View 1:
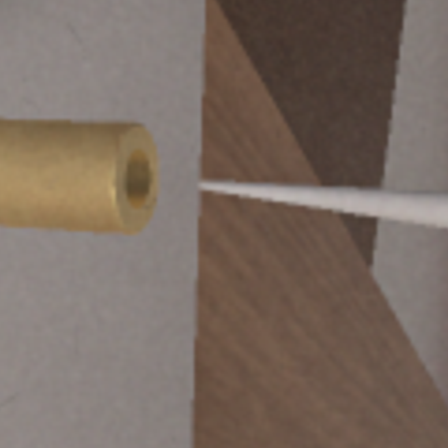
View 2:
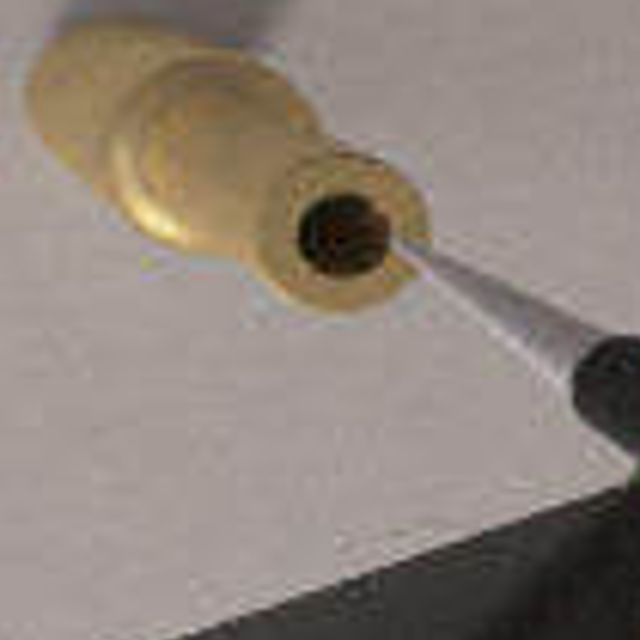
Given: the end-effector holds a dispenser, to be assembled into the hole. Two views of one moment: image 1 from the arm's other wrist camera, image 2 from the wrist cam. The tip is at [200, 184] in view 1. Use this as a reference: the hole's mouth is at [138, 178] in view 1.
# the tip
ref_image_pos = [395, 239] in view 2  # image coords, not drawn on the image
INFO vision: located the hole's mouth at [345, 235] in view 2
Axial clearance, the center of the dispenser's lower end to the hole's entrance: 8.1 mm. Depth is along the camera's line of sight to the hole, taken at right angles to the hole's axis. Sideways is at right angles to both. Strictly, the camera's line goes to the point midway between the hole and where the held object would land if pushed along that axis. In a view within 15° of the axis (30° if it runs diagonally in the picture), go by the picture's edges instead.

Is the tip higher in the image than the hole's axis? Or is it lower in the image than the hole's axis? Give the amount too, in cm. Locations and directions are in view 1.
0.04 cm lower
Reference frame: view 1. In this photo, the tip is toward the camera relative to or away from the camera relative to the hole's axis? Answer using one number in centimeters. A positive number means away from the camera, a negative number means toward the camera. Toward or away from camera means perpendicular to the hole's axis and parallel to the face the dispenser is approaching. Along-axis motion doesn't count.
+0.21
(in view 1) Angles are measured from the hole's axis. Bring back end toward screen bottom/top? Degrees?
Toward screen top, 2.9°
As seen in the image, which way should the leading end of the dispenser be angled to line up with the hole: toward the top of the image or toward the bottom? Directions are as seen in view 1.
bottom
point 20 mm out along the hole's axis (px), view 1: [281, 185]
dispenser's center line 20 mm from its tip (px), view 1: [346, 199]
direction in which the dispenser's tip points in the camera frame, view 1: [-0.95, -0.11, 0.29]
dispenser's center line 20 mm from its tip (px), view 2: [481, 294]
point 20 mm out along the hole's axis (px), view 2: [415, 279]
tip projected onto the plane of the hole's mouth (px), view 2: [367, 223]
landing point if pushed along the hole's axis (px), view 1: [144, 182]
